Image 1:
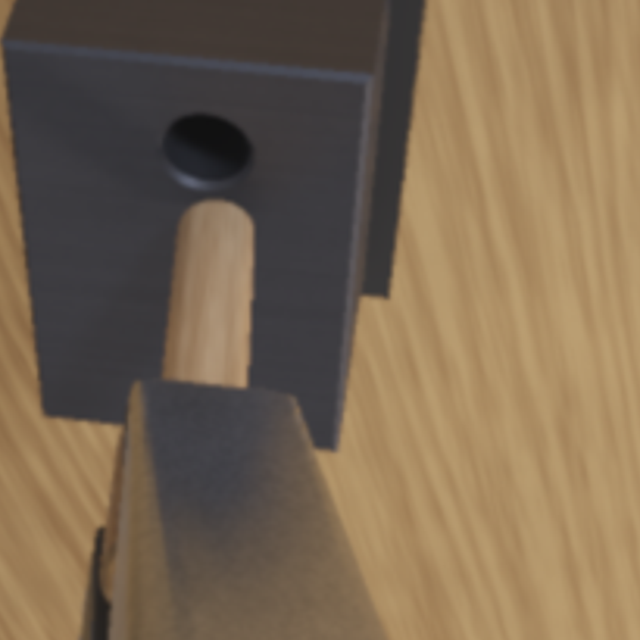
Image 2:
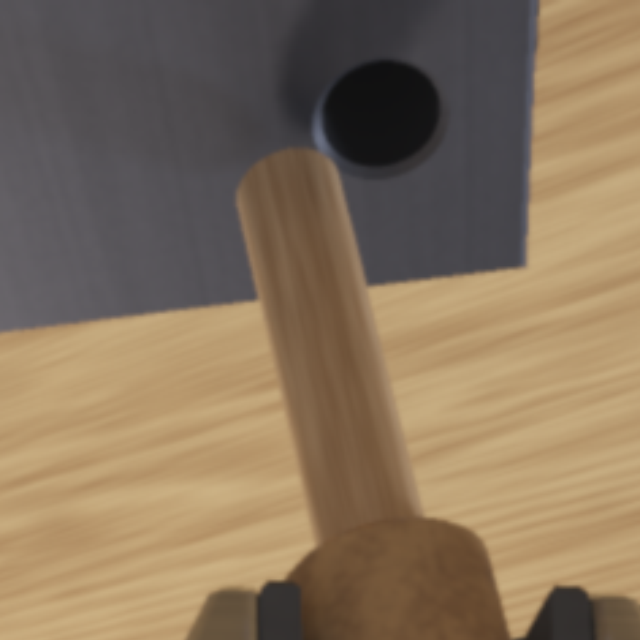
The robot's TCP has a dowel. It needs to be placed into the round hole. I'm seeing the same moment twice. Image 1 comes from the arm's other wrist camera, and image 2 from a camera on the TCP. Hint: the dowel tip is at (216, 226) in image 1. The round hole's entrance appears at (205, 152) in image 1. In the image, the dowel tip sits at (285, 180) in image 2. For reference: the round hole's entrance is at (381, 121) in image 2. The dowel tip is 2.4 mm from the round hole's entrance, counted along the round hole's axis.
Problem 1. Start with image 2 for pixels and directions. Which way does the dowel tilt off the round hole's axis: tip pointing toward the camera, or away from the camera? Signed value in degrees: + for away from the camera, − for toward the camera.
-6
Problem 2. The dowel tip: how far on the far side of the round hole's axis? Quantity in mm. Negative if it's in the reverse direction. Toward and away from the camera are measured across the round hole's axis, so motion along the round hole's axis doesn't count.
1.5
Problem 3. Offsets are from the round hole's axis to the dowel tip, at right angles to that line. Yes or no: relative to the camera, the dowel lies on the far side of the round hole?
Yes
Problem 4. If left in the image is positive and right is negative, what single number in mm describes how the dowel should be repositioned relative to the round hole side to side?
-6.1 mm
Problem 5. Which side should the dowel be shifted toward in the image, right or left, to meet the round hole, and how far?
Right, 6.1 mm
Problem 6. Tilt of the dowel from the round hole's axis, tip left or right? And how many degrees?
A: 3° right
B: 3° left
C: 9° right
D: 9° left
D
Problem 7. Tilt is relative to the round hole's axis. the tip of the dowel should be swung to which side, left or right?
right
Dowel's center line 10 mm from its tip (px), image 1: (210, 298)
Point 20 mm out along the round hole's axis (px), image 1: (164, 325)
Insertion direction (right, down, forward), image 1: [0.17, -0.77, 0.62]
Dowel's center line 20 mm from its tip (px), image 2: (350, 449)
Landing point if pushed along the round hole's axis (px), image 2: (284, 153)
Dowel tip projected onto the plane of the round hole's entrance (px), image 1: (220, 208)
